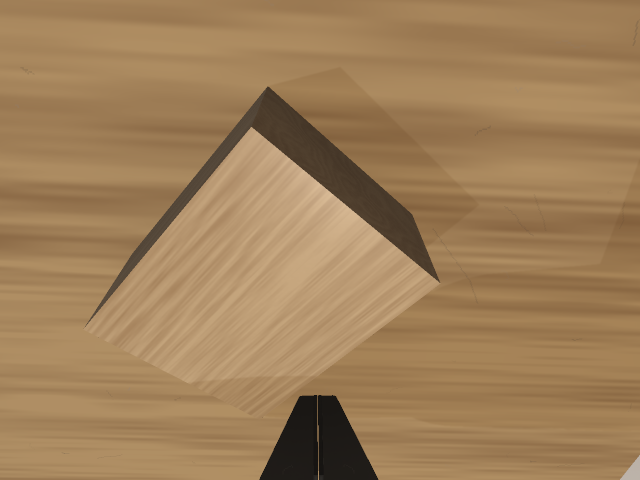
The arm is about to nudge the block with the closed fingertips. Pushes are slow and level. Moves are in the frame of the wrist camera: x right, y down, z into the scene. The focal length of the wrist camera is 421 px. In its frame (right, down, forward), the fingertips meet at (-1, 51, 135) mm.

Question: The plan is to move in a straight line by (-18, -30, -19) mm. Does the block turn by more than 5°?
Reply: Yes.

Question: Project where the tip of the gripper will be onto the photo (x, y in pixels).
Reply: (251, 316)

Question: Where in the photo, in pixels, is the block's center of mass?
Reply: (263, 266)

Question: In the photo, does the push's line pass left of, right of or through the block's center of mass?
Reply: Left of it
